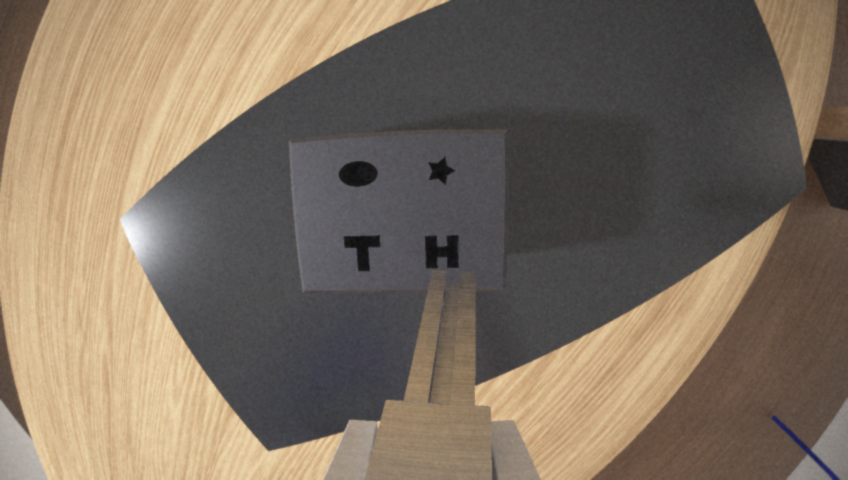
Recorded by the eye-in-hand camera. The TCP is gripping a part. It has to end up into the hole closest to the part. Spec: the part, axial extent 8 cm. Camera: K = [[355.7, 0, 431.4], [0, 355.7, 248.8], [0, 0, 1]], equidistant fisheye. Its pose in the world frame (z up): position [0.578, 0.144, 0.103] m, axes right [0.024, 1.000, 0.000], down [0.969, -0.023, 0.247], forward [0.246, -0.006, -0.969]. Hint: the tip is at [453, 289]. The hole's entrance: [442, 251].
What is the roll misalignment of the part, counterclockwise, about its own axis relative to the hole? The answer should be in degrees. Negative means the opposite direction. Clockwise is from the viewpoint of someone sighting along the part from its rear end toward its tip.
-1.4
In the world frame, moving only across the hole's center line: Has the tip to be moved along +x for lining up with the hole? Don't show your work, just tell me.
No
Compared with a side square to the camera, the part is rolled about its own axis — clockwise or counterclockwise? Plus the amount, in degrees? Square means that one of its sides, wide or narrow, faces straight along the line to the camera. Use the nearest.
3.6 degrees counterclockwise
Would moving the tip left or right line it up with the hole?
Left
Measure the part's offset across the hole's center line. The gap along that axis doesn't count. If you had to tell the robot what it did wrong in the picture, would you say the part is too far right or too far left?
I'd say it's too far right.
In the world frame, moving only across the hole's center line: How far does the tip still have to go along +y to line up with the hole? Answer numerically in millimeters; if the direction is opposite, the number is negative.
-3
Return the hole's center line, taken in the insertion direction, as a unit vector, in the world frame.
[0.00, 0.00, -1.00]
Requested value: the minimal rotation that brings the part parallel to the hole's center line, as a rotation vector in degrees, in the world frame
[-6, -10, 0]
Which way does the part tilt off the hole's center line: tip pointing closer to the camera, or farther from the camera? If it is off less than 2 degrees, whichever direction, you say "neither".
Closer
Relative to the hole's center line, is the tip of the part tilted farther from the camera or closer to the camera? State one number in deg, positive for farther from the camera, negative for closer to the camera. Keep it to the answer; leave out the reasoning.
-9.4
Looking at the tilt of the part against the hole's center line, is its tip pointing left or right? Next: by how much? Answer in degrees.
7.2 degrees right
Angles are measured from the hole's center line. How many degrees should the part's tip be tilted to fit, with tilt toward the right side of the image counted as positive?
-7.2°
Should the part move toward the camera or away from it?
toward
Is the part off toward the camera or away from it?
away
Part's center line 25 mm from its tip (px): [448, 337]
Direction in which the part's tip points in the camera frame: [0.10, -0.41, 0.90]
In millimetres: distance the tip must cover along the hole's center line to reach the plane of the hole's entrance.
Can't tell exactly from nearly end-on: about 30 to 45 mm. A side view would settle it.
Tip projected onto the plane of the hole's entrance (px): [448, 259]
